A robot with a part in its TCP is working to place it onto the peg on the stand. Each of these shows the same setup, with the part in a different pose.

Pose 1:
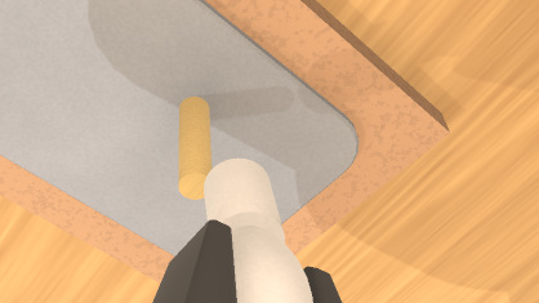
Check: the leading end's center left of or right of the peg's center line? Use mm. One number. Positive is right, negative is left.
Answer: 8.0
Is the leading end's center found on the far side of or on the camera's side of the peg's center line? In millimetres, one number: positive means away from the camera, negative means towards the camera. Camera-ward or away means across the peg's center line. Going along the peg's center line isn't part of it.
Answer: -1.7
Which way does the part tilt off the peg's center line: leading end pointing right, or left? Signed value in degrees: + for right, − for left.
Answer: -3
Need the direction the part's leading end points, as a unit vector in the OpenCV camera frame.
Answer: [-0.12, -0.54, 0.83]

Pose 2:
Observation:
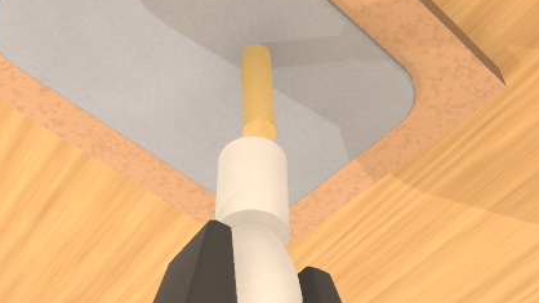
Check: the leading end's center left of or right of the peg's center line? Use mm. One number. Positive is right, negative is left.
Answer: -1.6
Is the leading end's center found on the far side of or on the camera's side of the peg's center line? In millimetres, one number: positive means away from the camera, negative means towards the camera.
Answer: -2.1
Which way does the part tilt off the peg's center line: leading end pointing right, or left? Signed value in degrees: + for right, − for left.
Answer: 2
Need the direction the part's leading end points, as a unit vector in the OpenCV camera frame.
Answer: [0.00, -0.71, 0.70]

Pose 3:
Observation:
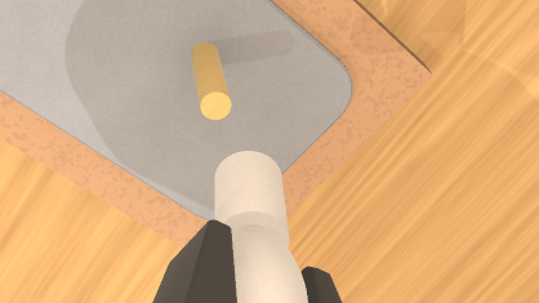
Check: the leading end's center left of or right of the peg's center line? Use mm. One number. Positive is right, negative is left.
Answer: 3.1
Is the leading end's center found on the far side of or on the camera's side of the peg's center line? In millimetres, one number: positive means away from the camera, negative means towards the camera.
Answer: 2.7
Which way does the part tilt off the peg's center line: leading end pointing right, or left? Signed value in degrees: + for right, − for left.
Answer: 6
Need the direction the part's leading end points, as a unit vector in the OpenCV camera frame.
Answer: [-0.04, -0.61, 0.79]

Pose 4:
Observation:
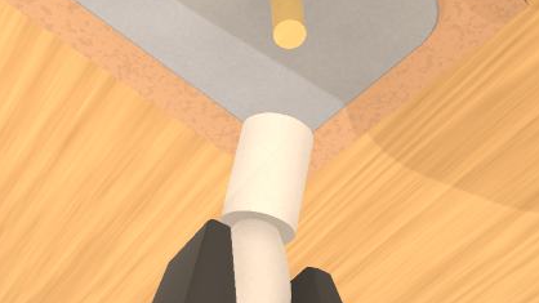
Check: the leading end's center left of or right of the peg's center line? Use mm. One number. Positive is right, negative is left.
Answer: -3.9
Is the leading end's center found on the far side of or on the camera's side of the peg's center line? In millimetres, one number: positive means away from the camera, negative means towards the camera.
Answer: 1.4
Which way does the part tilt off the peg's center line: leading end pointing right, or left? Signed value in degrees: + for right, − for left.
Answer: 14
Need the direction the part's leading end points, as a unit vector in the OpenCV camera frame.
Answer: [0.19, -0.89, 0.42]

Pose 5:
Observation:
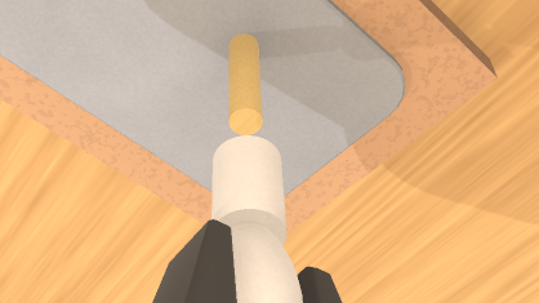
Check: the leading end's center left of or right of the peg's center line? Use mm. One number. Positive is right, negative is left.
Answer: 0.0
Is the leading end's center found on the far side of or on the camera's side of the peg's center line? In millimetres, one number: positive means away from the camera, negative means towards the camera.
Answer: 0.0
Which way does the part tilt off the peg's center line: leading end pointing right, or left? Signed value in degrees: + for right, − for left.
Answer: 0
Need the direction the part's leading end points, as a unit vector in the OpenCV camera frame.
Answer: [-0.03, -0.72, 0.70]

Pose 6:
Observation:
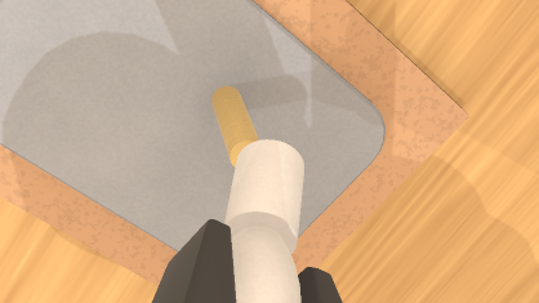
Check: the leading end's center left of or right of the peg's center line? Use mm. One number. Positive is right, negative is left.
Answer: 3.5
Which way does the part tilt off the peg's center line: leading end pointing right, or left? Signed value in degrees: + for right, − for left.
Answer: 19
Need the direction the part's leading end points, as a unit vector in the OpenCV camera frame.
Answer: [0.11, -0.70, 0.70]

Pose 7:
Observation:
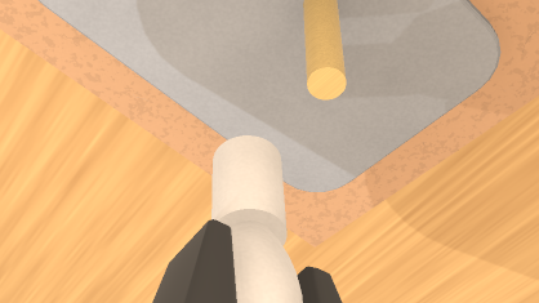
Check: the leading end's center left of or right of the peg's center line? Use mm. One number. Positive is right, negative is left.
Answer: -14.5
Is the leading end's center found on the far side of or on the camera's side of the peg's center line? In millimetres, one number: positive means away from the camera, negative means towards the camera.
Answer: 16.8
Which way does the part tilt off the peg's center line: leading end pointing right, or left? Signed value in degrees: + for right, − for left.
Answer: -3
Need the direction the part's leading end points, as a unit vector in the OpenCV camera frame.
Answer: [-0.03, -0.72, 0.70]

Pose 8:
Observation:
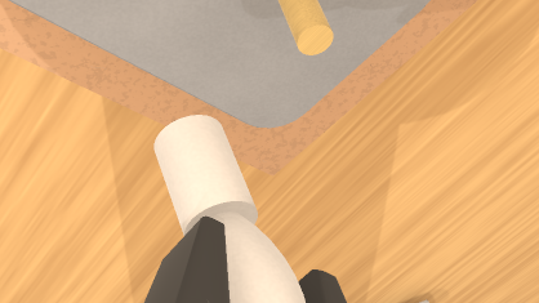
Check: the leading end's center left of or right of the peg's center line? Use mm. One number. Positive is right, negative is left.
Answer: -27.3
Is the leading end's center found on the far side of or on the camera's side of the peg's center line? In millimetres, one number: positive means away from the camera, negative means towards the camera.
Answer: 4.5
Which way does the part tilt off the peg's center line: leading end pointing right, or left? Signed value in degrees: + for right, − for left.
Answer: -4
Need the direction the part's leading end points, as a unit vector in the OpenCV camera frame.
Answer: [-0.33, -0.80, 0.50]
